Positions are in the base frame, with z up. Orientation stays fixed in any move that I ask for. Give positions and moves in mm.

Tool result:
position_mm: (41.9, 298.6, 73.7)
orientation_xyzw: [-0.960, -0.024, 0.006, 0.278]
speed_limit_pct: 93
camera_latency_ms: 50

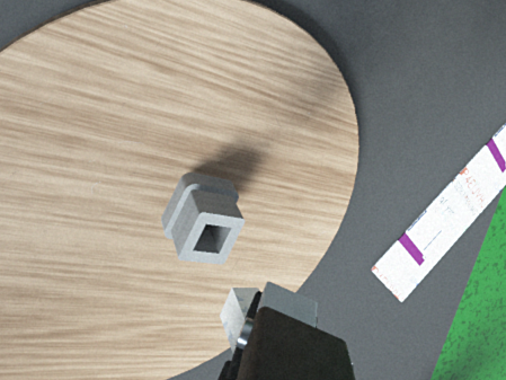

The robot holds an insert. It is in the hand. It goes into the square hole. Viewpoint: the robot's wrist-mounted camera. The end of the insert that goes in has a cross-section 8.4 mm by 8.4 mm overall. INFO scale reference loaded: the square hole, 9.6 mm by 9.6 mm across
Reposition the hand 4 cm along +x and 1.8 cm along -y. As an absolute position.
(81.9, 280.6, 73.7)
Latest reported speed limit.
93%
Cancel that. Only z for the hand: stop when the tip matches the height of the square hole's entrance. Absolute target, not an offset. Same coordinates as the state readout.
(41.9, 298.6, 44.9)
